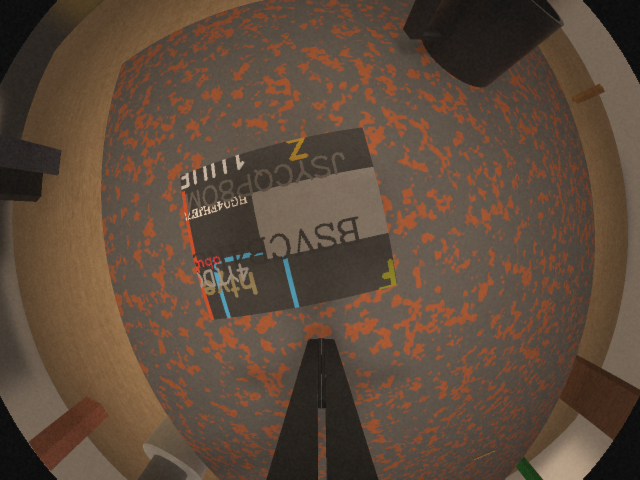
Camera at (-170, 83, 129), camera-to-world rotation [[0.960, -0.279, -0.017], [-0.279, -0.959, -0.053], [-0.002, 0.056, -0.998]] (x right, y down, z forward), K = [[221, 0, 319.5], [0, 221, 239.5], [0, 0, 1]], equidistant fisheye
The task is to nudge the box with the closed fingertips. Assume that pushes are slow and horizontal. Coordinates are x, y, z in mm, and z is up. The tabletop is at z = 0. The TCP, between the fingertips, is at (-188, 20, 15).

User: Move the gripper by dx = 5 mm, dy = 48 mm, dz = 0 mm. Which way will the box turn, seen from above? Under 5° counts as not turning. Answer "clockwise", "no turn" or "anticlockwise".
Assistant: no turn

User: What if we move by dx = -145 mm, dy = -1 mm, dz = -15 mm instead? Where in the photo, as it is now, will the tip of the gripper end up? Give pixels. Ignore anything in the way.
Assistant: (158, 356)
